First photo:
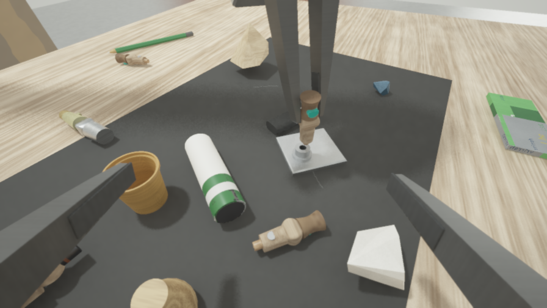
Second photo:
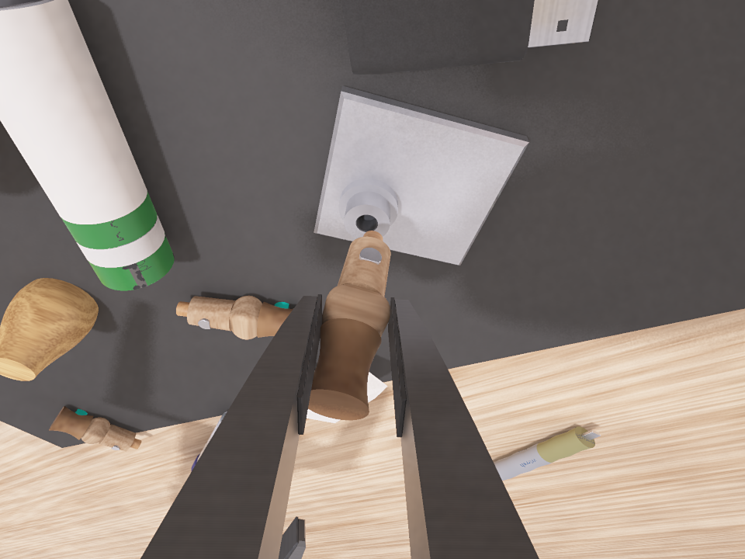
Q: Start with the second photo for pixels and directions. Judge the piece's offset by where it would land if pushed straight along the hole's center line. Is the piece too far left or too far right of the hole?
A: right

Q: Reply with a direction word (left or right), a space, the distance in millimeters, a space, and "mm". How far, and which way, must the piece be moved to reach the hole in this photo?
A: left 1.9 mm

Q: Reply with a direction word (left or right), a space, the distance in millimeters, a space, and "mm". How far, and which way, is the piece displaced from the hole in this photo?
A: right 1.9 mm

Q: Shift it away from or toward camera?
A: Toward

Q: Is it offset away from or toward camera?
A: Away

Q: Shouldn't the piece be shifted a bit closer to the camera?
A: Yes

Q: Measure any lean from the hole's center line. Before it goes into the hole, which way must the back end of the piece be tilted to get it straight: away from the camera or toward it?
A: The back end must be tilted 5° toward the camera.

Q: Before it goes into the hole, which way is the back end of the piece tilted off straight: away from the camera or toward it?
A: The back end is tilted 5° away from the camera.

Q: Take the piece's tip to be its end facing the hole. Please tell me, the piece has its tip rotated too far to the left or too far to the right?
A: Too far to the right.
